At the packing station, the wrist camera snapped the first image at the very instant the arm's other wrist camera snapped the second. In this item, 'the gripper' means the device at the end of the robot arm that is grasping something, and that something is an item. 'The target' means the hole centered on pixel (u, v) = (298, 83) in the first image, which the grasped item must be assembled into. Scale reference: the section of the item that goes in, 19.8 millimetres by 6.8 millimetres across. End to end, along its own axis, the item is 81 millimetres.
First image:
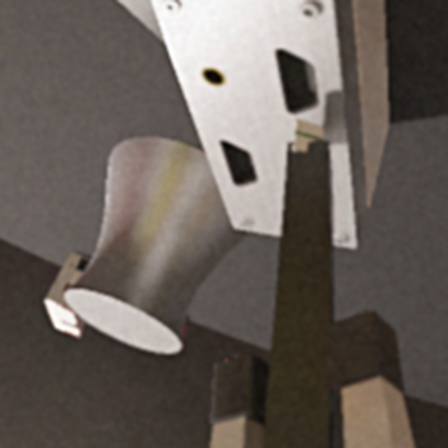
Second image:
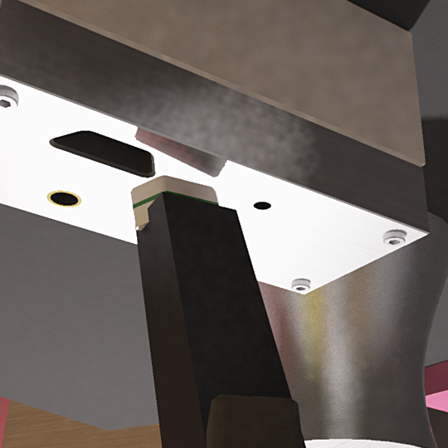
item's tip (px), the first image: (311, 139)
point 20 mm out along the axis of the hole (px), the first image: (275, 143)
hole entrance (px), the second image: (109, 152)
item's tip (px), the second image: (180, 190)
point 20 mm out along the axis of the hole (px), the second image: (97, 244)
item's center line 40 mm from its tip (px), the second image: (219, 380)
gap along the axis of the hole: 5.0 mm
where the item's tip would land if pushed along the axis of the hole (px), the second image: (182, 168)
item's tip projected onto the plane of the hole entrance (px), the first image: (316, 125)
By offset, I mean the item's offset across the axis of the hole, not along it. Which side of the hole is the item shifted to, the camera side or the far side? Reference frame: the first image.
The far side, 12.7 mm.
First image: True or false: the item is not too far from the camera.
False
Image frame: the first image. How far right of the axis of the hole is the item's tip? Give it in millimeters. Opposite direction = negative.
8.0
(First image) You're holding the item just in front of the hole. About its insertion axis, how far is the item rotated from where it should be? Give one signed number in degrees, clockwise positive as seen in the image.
+2°
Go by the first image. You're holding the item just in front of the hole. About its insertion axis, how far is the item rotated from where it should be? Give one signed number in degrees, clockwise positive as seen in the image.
+2°
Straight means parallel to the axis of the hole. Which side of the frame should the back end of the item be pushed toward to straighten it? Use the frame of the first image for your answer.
Left
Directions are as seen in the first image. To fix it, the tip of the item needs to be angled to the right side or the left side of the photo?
It needs to be angled to the right side.
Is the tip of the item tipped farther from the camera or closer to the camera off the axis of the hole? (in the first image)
closer
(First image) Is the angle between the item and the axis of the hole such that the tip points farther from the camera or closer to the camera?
closer
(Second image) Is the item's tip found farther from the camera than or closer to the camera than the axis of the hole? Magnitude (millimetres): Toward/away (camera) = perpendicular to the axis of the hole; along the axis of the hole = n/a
farther, 3.4 mm
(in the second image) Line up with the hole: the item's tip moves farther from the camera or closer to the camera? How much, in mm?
closer, 3.4 mm
